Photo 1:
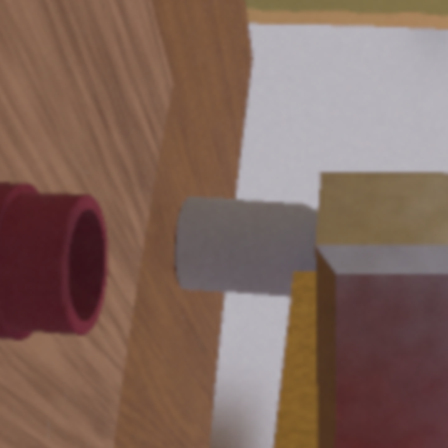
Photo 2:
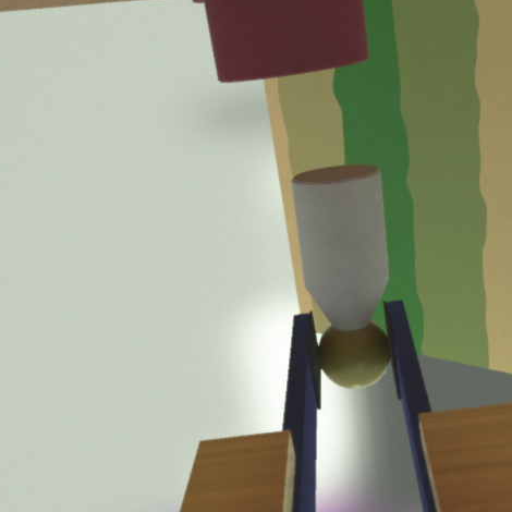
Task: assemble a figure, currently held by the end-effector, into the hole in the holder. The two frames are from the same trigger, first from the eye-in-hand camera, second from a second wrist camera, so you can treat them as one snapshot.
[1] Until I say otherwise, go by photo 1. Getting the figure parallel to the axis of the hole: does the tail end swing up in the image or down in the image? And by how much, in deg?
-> 1.8 degrees up
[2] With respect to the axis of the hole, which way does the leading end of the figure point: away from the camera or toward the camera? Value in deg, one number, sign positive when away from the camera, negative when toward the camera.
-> 1.0
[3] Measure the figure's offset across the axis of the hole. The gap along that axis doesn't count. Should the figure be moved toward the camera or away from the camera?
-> away from the camera
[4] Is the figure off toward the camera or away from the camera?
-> toward the camera
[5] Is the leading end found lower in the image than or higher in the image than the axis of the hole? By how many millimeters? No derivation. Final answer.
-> 5 mm higher
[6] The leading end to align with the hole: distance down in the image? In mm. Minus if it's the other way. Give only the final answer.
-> 5
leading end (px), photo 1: (184, 242)
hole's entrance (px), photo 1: (87, 265)
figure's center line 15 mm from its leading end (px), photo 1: (260, 247)
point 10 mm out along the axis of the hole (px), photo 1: (134, 267)
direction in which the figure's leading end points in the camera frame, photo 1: [-1.00, -0.07, 0.06]
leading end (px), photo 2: (335, 172)
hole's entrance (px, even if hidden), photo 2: (293, 70)
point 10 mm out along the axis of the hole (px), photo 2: (301, 124)
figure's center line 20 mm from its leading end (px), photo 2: (345, 266)
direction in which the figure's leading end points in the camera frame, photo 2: [-0.12, -0.93, -0.36]
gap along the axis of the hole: 21 mm
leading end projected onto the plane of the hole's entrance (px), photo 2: (322, 66)
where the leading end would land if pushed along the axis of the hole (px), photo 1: (86, 238)
